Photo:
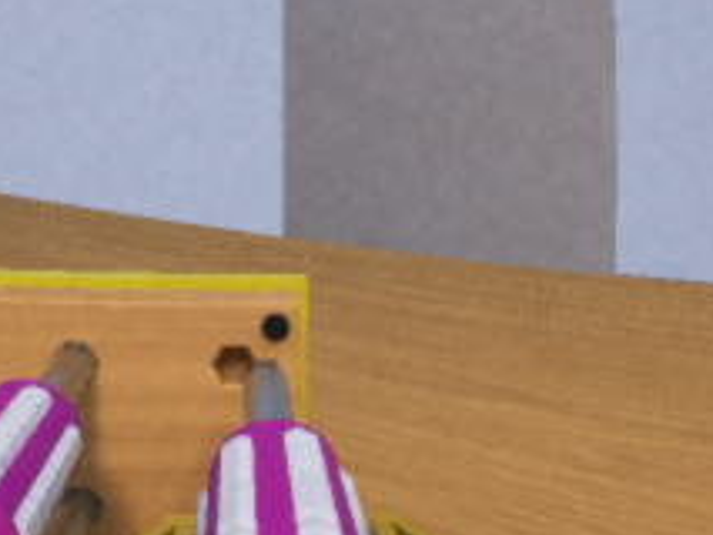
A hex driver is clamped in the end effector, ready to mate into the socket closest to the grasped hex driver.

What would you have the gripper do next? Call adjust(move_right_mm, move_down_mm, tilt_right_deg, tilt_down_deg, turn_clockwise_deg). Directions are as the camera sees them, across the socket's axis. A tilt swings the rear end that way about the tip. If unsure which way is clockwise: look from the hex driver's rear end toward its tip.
adjust(-6.6, 1.6, -1, 0, 0)
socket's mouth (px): (234, 367)
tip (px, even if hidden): (264, 376)
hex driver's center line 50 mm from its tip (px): (272, 452)
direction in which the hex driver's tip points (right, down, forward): [-0.01, 0.06, 1.00]
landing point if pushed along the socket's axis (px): (263, 360)
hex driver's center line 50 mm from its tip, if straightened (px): (268, 451)
